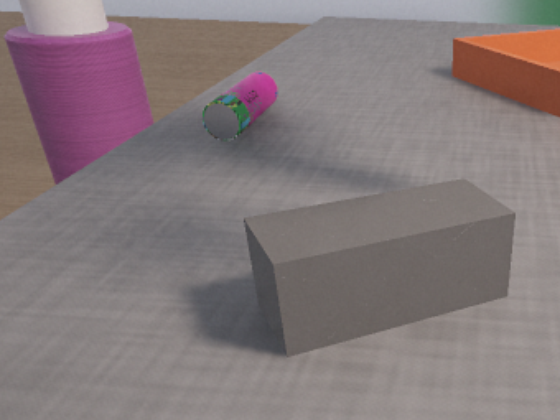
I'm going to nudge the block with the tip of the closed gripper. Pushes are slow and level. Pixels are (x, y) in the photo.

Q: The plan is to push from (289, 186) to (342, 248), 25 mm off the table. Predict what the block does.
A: It slides, and turns counterclockwise by about 35° (seen from above).
